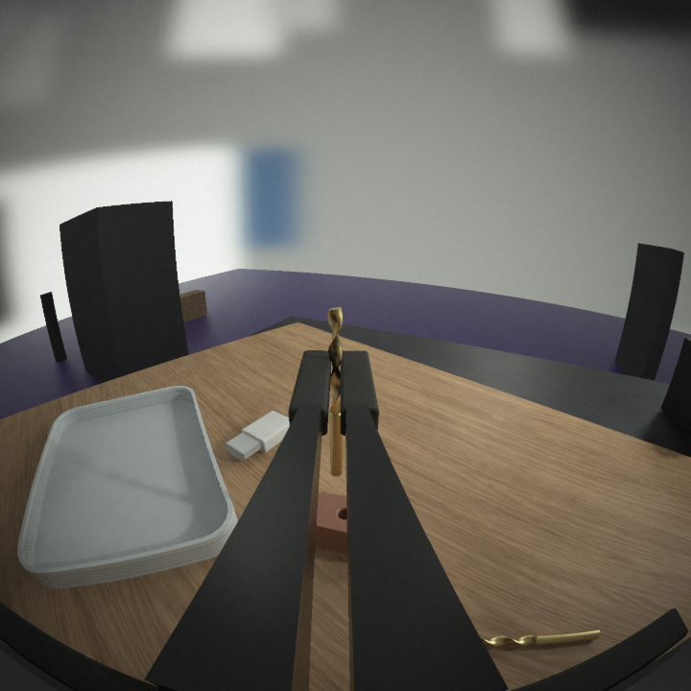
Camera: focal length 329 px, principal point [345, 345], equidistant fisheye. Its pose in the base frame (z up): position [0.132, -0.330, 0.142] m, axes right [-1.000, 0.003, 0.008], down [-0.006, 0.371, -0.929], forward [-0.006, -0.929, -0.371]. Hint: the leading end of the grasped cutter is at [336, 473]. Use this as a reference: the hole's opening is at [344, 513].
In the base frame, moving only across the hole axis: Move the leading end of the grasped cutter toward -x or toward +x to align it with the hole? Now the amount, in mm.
-x, 4 mm
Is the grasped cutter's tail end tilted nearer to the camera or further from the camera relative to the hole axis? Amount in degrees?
0°
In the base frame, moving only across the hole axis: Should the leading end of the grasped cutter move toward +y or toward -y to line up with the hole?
+y
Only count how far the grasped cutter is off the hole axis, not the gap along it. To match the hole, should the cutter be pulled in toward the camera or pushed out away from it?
Pulled in
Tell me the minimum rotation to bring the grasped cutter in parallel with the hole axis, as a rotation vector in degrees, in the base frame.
[0, 0, 0]
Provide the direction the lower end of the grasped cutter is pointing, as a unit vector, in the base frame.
[0.00, 0.00, -1.00]
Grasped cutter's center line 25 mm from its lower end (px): [335, 427]
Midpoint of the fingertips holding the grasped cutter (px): [335, 361]
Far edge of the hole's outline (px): [344, 508]
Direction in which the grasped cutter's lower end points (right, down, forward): [-0.01, 0.93, 0.37]
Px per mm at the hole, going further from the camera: 1.6
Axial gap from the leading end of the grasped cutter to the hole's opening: 21 mm
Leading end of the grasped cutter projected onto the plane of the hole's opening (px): [336, 504]
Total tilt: 0°
